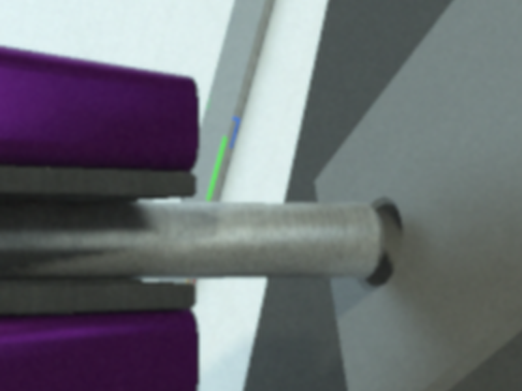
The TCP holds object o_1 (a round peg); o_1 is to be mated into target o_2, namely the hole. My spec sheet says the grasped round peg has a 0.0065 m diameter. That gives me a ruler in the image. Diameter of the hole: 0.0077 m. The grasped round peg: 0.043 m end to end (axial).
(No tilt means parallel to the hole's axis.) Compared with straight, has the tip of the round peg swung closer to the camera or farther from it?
closer
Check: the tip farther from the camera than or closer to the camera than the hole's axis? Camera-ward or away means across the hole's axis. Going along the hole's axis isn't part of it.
closer
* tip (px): (372, 240)
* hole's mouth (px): (376, 244)
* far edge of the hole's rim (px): (356, 240)
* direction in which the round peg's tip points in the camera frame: [0.98, 0.00, 0.21]
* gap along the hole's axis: 2 mm
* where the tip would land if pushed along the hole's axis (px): (392, 243)
